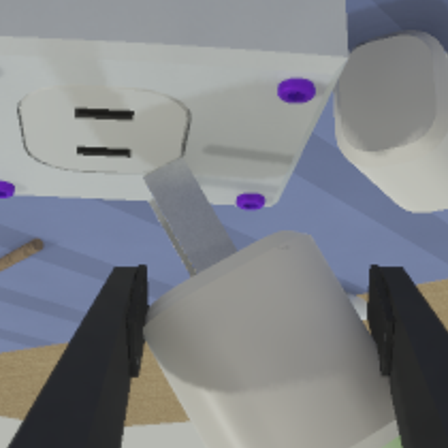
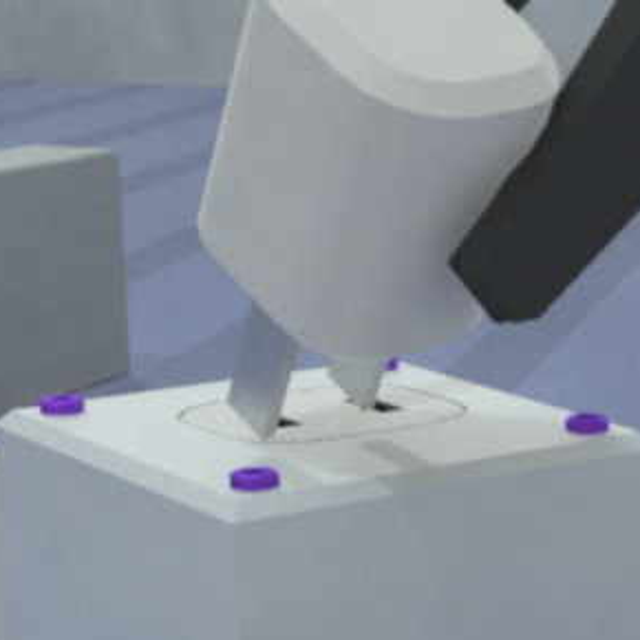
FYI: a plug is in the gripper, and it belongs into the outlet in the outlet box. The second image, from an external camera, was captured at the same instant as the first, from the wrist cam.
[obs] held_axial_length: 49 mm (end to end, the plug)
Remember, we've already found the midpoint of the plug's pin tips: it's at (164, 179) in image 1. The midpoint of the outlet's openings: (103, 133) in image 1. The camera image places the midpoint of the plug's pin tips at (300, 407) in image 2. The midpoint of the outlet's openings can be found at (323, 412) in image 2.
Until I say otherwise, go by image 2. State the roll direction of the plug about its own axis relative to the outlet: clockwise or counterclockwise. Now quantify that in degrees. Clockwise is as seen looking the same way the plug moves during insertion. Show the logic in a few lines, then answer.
Across its leading end, its midline runs from (282, 388) to (317, 426)
Matched to the outlet, that would run from (285, 388) to (314, 427)
So it's rolled about 8° counterclockwise
=> counterclockwise, 8°

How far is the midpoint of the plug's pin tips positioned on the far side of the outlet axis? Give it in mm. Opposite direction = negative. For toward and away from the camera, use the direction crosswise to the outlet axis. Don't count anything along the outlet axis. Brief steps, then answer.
Image 2: leading end at (300, 407), outlet at (323, 412)
Image 1: leading end at (164, 179), outlet at (103, 133)
Let g be the gap along the axis, d the offset away from image 2's camera, and s the offset to the right in image 2
s ≈ -2.5 mm
In image 2 it looks 0.5 mm out along the axis: 0.98 g + 0.22 d = 0.5
In image 1 it looks 9.3 mm across the axis (right is positive): -0.87 d + 0.49 s = 9.3
Solving: g = 3.2 mm, d = -12.1 mm
=> -12.1

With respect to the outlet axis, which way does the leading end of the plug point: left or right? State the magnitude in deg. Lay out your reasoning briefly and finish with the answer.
Leading end at (300, 407)
30 mm back along its center line: (368, 171)
If it were straight, that would be at (289, 114)
The difference has a component of 75.5 px right
At about 10.42 px/mm, that's 75.5 / 10.42 = 7.2 mm
Its rear end leans asin(7.2 / 30) = 14° that way, so its leading end points left
=> left, 14°

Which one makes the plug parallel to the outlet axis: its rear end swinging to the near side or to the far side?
far side

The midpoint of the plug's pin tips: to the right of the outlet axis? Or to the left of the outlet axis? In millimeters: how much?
left, 2.5 mm

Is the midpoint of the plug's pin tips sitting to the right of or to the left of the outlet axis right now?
left
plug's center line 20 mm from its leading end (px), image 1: (231, 296)
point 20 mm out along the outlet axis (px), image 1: (96, 271)
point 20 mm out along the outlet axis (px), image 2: (317, 228)
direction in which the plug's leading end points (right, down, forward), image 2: [-0.35, 0.72, 0.60]
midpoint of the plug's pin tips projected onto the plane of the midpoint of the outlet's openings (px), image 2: (301, 437)
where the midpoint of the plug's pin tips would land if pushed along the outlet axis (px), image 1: (164, 159)
